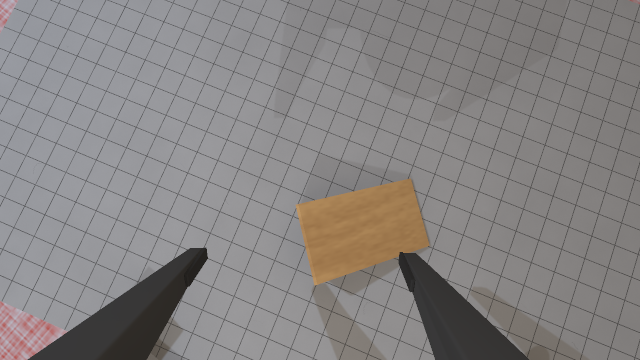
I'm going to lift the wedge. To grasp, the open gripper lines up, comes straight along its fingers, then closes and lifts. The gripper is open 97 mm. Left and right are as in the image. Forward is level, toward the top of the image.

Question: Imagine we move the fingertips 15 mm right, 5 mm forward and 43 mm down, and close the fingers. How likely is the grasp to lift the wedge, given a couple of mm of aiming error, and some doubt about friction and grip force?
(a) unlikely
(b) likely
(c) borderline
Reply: a

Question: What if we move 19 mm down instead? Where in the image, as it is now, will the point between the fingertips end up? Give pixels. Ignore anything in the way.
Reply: (305, 249)

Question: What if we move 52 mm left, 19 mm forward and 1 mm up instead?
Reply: (200, 216)
